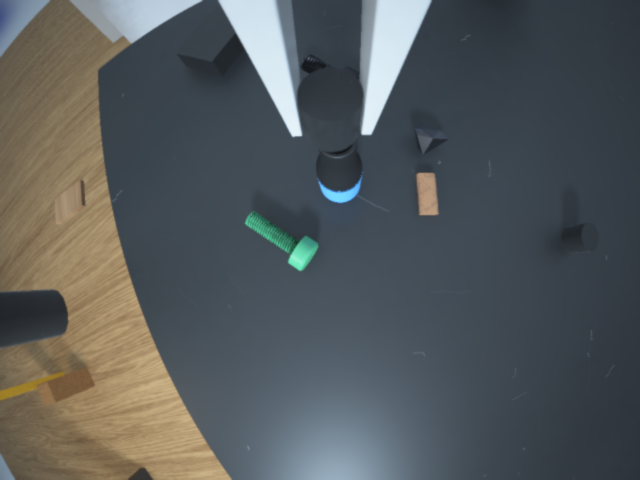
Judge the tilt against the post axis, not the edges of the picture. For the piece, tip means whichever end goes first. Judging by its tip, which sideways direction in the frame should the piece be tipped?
Right
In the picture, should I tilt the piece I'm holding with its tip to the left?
No
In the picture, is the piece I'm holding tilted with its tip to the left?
Yes
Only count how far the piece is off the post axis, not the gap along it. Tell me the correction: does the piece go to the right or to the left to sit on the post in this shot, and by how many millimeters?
To the right, 2.0 millimeters
